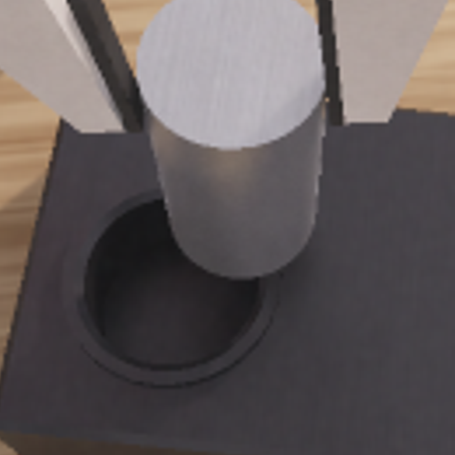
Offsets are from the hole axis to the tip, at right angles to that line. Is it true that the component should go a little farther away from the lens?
No

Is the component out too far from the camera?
Yes

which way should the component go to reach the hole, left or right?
left

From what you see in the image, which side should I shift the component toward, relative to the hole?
The left

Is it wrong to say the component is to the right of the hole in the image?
No
